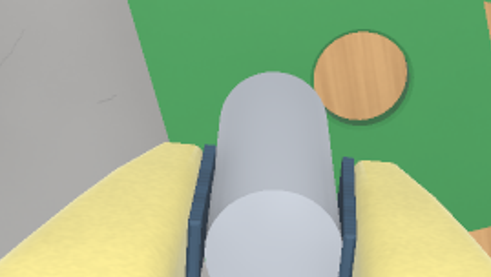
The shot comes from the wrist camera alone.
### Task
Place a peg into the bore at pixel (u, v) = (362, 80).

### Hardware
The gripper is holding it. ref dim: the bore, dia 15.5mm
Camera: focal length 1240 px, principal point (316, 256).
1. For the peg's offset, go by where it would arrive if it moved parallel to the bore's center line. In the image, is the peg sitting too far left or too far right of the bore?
Left

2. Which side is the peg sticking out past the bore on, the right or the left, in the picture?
left

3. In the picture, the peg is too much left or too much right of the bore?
Too much left

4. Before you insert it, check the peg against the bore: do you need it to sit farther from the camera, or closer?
Farther

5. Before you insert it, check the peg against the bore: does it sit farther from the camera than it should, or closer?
Closer

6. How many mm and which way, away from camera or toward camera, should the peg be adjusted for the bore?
3.7 mm away from the camera.

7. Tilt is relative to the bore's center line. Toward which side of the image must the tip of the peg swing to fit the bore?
Left

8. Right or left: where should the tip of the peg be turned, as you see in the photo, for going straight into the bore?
left

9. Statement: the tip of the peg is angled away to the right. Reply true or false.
true
